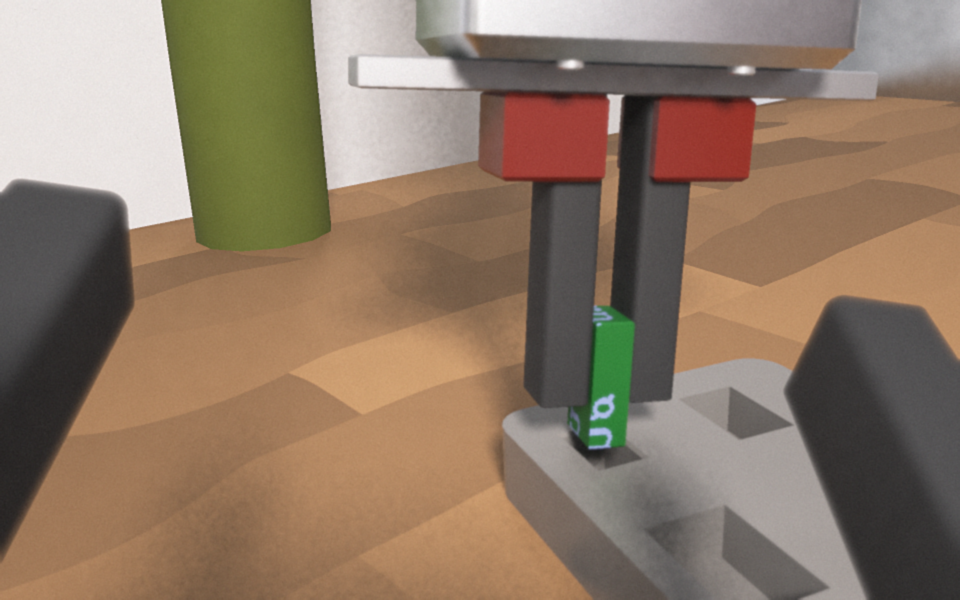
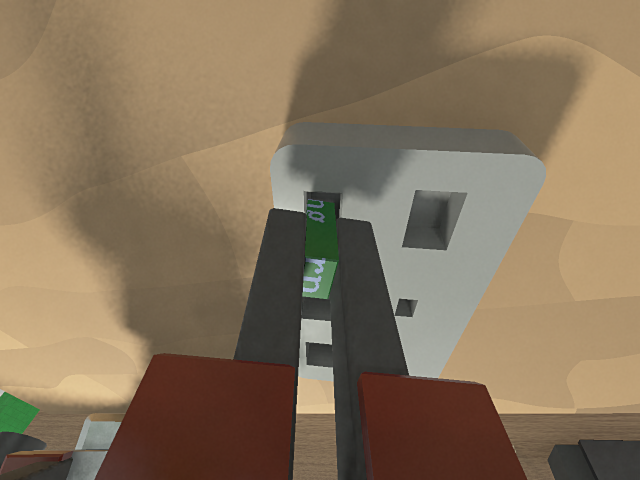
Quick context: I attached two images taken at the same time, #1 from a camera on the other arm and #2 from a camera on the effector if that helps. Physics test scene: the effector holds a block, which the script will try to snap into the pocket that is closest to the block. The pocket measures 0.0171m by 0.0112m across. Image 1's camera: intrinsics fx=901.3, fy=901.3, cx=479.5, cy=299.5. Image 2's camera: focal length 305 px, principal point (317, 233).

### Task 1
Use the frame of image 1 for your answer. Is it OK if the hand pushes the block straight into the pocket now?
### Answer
No. Tilt the block's rear end 3.5° to the left and 5.9° nearer to the camera, pivoting on its tip. Turn it 9.2° anticlockwise, as seen from its rear end. Move the block 1.6 mm to the right. Then push it straight in.
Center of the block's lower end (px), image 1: (595, 435)
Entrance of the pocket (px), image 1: (602, 445)
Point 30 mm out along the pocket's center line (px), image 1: (602, 322)
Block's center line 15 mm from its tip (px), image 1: (599, 372)
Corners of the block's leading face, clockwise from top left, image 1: (569, 425), (600, 423), (622, 446), (589, 449)
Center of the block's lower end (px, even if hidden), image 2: (317, 218)
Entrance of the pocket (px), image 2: (322, 215)
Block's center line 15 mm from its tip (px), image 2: (317, 247)
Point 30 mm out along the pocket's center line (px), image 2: (312, 281)
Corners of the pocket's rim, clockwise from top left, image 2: (306, 192), (340, 194), (338, 235), (307, 233)
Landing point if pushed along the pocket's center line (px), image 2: (318, 214)
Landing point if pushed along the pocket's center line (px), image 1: (595, 446)
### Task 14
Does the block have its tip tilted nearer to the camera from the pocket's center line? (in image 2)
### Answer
No
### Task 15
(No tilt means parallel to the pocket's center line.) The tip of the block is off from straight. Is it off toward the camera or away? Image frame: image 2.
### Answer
away
